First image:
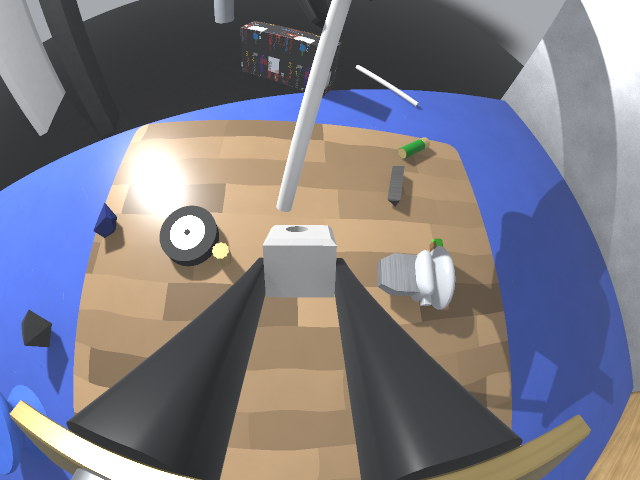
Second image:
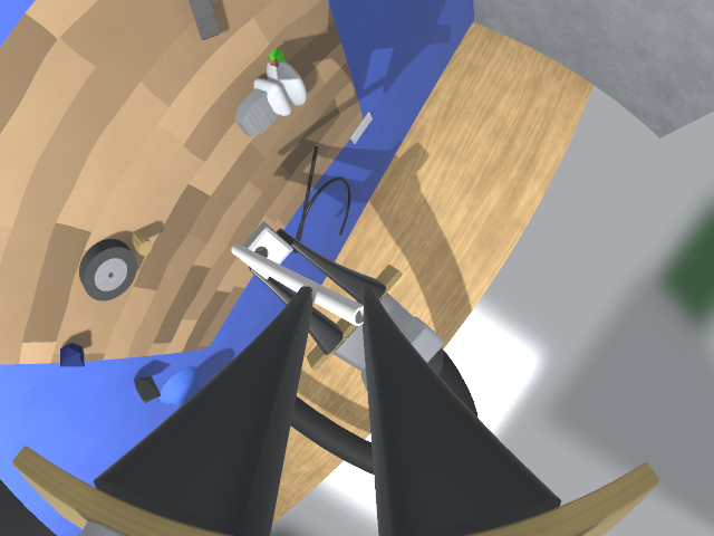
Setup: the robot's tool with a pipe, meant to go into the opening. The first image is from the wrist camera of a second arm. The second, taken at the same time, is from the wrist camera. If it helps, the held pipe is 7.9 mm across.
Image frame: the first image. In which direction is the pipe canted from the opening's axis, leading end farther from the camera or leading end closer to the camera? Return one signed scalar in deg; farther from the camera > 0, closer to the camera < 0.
17
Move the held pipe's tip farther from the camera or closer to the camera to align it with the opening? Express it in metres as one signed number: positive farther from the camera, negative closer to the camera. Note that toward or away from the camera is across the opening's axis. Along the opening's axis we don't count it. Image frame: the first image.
-0.017
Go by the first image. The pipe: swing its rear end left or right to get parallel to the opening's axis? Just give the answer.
left
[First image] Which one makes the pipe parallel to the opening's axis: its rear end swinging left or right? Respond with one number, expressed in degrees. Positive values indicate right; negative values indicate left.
-13
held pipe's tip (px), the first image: (283, 208)
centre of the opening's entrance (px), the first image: (296, 229)
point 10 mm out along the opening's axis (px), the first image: (296, 207)
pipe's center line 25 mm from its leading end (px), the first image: (295, 163)
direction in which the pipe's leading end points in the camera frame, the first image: [-0.26, 0.81, 0.53]
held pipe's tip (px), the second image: (236, 249)
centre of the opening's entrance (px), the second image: (261, 253)
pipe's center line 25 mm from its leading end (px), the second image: (251, 257)
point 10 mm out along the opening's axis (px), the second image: (262, 257)
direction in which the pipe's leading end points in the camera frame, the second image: [-0.66, -0.25, 0.70]
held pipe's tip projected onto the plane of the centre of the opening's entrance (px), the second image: (236, 247)
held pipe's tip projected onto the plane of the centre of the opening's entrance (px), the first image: (284, 220)
